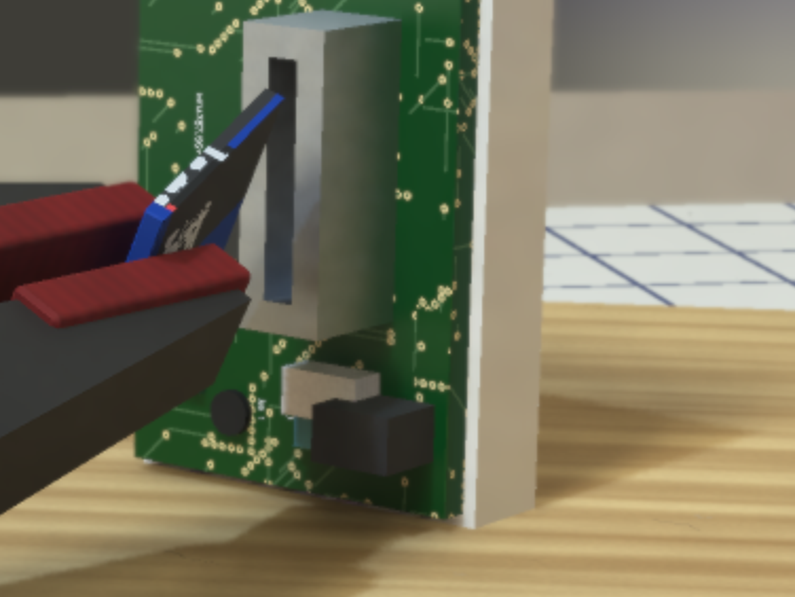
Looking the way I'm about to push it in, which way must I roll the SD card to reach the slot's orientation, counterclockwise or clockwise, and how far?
Counterclockwise, 26°.
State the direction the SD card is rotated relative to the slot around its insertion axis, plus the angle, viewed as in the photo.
clockwise, 26°
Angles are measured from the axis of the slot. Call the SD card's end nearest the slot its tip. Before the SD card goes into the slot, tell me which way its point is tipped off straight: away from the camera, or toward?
Away
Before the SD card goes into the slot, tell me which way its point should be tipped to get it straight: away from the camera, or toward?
Toward
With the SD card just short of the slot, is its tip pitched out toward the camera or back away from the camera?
Back away from the camera
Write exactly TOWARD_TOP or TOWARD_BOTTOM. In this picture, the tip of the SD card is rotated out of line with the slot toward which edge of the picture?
TOWARD_TOP
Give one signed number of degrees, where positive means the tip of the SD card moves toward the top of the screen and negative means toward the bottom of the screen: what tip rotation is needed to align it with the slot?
-17
